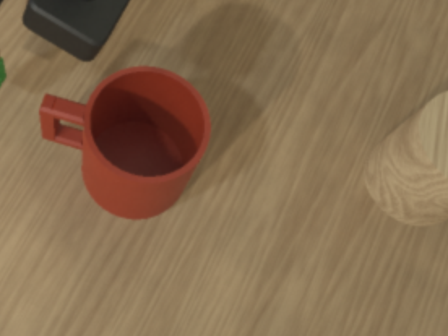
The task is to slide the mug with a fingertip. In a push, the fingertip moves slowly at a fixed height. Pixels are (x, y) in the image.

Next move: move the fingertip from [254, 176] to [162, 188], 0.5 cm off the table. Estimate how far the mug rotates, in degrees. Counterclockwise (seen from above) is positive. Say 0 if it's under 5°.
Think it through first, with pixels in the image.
In the image, it goes mostly left.
The center of mass is at [129, 147]. Projected to the push's height, it's at [125, 162].
The push's line passes below the center of mass.
Pushing left, below the center of mass, turns it clockwise.
Answer: -19
